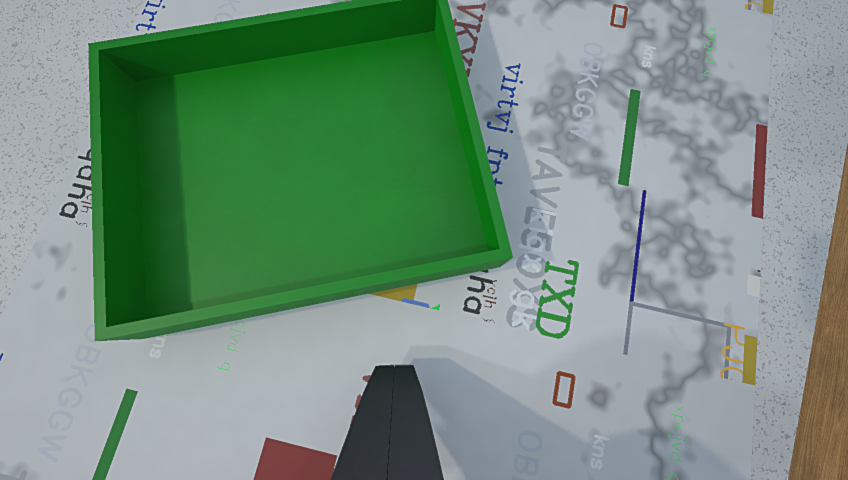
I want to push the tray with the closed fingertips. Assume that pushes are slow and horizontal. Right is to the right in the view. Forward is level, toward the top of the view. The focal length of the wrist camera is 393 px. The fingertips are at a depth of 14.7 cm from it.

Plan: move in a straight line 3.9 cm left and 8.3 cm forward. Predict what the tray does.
It slides along with almost no turn.

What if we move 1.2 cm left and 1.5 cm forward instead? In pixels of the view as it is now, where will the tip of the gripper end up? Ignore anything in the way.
[365, 329]

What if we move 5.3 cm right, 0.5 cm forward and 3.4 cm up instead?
[569, 365]
